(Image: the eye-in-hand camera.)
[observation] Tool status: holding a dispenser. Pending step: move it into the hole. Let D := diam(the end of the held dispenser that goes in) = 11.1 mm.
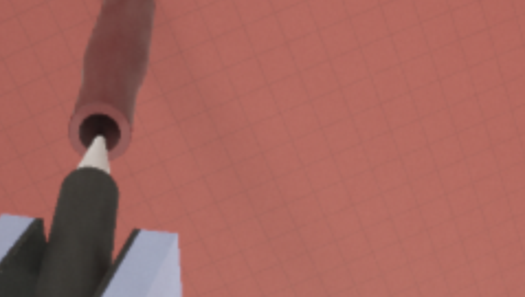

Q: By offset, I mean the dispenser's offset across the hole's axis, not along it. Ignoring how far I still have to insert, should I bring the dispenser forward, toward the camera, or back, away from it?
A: I should bring it back.
